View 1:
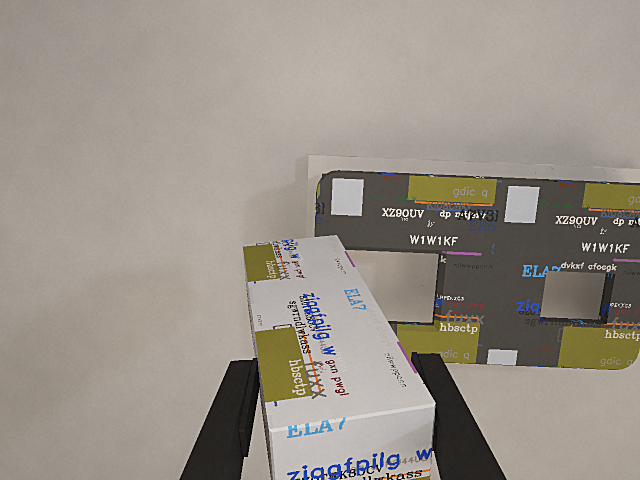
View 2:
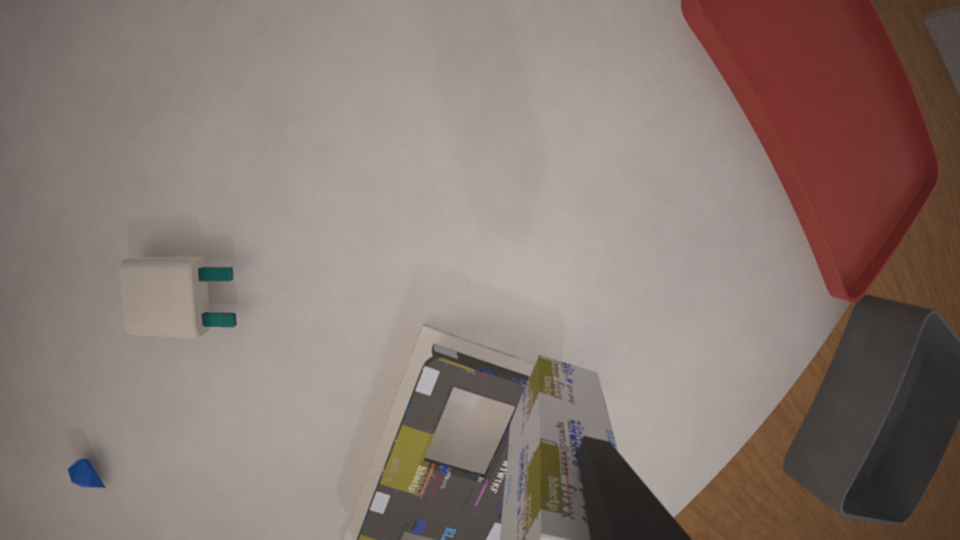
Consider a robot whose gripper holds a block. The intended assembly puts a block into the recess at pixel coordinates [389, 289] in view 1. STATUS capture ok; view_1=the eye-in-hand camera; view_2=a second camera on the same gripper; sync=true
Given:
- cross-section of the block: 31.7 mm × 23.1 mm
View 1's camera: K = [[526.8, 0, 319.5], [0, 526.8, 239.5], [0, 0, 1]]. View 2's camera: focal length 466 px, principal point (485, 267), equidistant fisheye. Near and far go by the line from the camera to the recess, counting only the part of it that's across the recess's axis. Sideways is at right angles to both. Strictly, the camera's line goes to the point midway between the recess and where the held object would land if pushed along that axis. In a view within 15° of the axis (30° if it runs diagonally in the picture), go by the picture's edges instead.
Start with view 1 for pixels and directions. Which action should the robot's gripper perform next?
Swing the block's rear end 10 deg to the left and 11 deg nearer to the camera, pivoting on its tip. Roll it 5 deg clockwise, as seen from its rear end. Move the block 35 mm to the right and 21 mm further from the camera. Then slide it straight in.
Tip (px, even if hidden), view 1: (291, 270)
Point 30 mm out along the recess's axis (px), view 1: (399, 316)
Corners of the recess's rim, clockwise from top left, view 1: (343, 250), (441, 255), (434, 327), (339, 323)
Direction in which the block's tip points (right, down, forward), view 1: [-0.19, -0.38, 0.91]
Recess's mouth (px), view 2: (470, 437)
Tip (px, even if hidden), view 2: (552, 398)
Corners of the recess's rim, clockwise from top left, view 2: (454, 388), (518, 409), (485, 480), (423, 462)
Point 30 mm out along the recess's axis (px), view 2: (478, 471)
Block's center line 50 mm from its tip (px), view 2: (558, 485)
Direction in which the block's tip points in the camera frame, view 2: [0.09, -0.25, 0.96]
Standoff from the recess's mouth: 30 mm
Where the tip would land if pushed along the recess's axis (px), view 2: (534, 372)
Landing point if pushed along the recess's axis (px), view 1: (296, 249)
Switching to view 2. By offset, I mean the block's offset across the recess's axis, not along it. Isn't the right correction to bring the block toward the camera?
No
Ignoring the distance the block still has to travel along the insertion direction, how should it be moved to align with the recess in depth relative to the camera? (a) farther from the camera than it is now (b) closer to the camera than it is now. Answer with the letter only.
a
